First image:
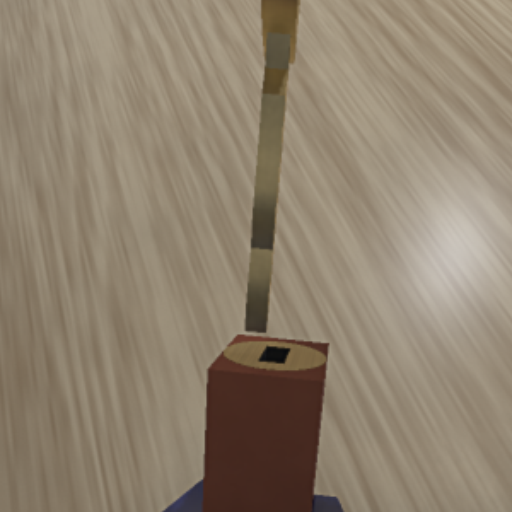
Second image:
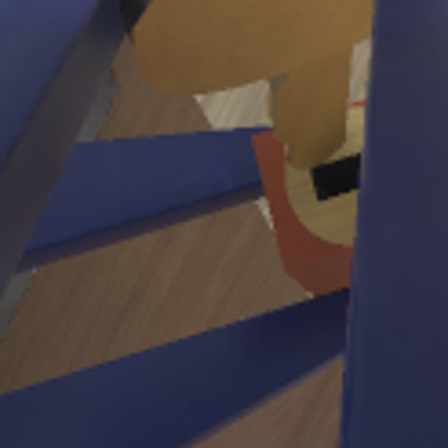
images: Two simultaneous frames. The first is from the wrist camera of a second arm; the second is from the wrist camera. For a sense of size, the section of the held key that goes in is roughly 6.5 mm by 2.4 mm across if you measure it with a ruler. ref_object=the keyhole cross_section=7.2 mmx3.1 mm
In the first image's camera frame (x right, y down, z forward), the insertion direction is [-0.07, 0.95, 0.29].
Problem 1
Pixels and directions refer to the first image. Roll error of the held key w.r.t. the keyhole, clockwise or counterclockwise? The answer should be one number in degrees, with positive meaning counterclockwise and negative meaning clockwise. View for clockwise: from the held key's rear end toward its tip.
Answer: 6
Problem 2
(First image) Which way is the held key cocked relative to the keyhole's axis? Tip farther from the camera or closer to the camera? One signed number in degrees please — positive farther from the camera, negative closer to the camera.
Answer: -9
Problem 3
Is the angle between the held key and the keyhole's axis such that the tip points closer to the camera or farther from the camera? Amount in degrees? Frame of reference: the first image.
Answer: 9 degrees closer
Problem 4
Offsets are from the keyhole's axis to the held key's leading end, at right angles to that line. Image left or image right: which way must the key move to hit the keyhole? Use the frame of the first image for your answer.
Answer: Image right
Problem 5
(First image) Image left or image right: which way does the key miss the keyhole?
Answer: Image left
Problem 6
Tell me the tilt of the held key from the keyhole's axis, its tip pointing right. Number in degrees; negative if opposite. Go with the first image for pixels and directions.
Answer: -1
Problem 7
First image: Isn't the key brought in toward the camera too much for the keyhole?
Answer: Yes
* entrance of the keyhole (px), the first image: [275, 354]
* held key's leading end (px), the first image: [255, 331]
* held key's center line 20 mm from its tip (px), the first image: [270, 148]
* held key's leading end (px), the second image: [307, 154]
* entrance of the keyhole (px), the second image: [349, 174]
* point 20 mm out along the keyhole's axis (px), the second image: [319, 121]
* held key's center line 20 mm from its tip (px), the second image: [307, 85]
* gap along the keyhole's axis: 3.4 mm
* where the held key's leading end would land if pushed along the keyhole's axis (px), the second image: [312, 162]
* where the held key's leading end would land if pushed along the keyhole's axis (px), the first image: [253, 360]
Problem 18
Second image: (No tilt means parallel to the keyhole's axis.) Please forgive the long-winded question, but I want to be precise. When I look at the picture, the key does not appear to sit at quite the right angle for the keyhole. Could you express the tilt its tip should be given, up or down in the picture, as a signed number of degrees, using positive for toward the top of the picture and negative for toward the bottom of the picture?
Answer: +3°
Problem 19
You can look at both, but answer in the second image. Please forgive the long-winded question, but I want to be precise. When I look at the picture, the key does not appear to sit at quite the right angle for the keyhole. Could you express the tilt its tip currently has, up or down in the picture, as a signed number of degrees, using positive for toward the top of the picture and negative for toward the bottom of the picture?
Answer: -3°
